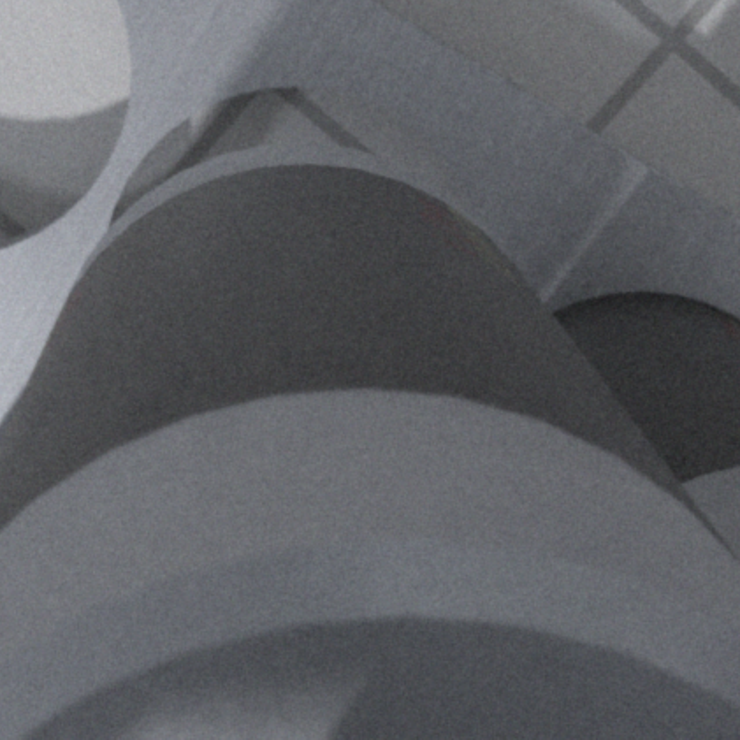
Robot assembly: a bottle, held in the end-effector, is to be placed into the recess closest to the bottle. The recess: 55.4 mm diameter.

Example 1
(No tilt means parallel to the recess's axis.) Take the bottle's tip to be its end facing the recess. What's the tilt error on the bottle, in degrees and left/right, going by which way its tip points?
2° left

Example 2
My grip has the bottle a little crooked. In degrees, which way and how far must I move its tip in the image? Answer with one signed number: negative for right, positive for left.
-2°

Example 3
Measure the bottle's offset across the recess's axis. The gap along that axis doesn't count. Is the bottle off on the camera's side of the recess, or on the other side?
the camera's side

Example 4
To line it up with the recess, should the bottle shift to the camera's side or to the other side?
the other side

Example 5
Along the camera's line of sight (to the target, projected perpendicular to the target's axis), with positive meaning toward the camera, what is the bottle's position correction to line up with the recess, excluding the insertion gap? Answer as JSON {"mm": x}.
{"mm": -1.9}
